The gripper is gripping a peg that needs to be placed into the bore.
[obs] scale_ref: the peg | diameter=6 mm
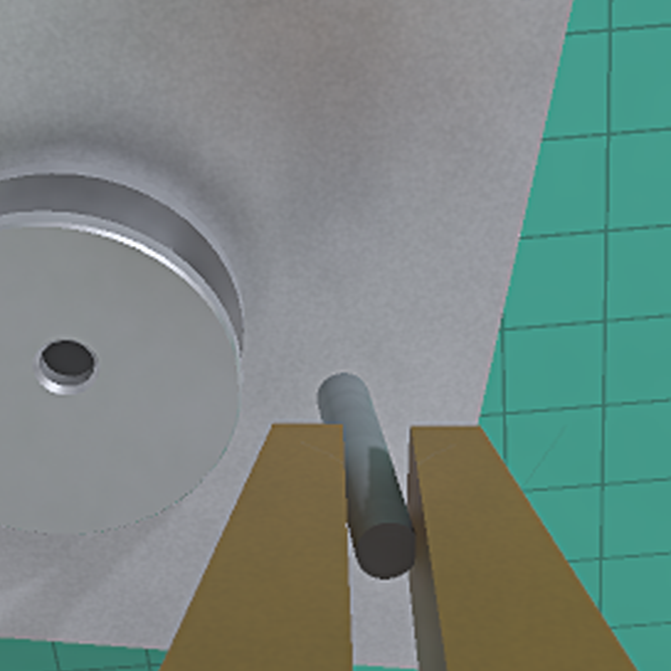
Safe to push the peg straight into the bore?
No. Tilt the peg's rear end 3° left and 10° away from the camera, pivoting on its tip. Move the peg 31.7 mm left. Then push it straight in.
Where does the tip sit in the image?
(342, 396)
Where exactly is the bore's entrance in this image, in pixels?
(66, 367)
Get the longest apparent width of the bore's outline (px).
56 px
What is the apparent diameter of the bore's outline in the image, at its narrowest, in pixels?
45 px
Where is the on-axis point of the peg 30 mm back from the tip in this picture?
(380, 528)
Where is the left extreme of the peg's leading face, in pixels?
(316, 396)
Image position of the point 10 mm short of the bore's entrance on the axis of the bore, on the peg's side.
(55, 417)
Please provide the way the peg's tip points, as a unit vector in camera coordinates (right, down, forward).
[-0.10, -0.33, 0.94]
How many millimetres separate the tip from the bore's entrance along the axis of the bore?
2.9 mm
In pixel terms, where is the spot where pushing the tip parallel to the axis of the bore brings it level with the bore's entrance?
(341, 382)
